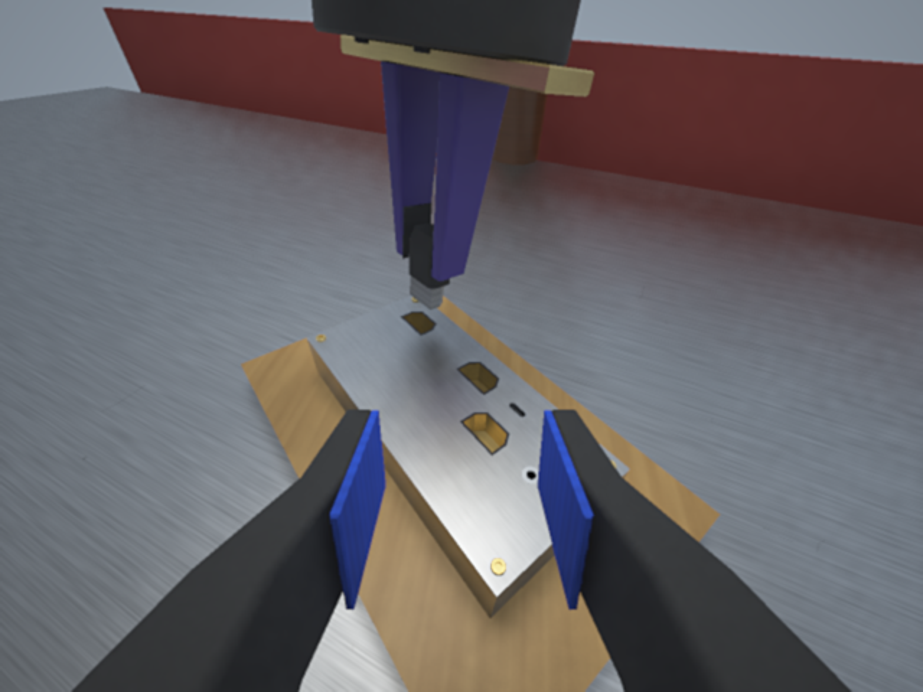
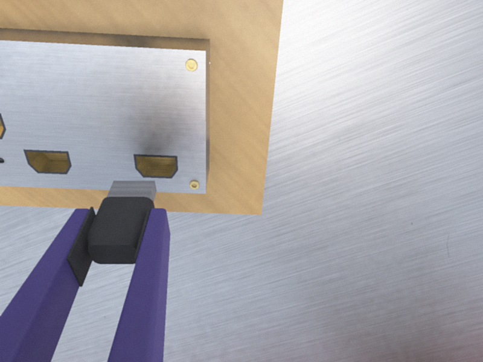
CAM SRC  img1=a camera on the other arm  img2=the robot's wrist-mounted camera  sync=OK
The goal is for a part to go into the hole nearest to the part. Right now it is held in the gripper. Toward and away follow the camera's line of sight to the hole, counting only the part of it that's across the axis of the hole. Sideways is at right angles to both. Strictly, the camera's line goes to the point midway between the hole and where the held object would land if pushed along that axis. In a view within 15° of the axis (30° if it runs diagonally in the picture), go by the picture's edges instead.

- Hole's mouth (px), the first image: (420, 321)
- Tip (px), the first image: (427, 299)
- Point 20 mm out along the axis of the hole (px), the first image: (418, 290)
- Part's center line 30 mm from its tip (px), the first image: (431, 243)
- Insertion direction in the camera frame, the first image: [-0.03, 0.74, 0.67]
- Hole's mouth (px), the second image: (156, 166)
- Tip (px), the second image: (136, 188)
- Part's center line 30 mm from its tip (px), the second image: (118, 242)
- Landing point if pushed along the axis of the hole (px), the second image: (145, 169)
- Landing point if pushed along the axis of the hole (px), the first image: (428, 325)
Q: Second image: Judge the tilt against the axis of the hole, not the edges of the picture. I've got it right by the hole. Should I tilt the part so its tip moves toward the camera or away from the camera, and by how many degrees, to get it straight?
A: Tip away from the camera, 6°
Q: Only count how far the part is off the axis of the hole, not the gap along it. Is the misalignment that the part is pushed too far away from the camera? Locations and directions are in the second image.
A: Yes
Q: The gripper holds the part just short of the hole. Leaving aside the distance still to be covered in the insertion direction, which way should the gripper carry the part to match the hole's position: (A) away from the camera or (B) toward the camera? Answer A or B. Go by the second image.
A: B
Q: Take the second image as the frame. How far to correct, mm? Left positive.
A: -4.3 mm
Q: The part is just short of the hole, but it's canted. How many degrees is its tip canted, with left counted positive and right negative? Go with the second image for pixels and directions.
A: +4°
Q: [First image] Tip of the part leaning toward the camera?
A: Yes
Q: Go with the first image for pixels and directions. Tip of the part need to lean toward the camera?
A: No
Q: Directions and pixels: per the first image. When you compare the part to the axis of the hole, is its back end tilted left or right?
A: Right
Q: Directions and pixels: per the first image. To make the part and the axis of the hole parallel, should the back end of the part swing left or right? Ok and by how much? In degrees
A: Left, 5°
